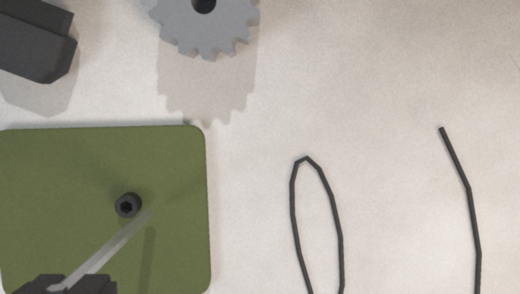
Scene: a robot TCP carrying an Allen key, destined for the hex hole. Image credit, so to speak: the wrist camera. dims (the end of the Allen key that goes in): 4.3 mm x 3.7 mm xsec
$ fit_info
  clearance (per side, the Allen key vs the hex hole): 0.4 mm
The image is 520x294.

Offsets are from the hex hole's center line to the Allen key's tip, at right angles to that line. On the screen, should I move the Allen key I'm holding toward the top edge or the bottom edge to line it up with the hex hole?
top

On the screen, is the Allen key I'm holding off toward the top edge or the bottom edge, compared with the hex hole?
bottom

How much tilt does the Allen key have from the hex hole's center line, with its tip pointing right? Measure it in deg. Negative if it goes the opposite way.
2.5

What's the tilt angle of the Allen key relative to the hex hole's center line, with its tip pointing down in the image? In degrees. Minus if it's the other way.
1.3

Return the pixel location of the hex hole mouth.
[126, 207]

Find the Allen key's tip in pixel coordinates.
[147, 213]

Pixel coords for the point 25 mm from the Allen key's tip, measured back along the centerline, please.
[125, 234]

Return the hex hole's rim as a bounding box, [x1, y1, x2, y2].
[120, 200, 132, 213]

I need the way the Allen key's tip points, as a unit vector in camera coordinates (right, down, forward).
[0.04, -0.12, 0.99]

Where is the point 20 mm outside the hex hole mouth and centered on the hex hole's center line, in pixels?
[108, 224]

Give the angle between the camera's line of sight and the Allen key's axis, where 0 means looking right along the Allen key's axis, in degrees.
21.9

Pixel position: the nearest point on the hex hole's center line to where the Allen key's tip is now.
[124, 208]

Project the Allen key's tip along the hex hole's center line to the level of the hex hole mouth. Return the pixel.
[149, 212]
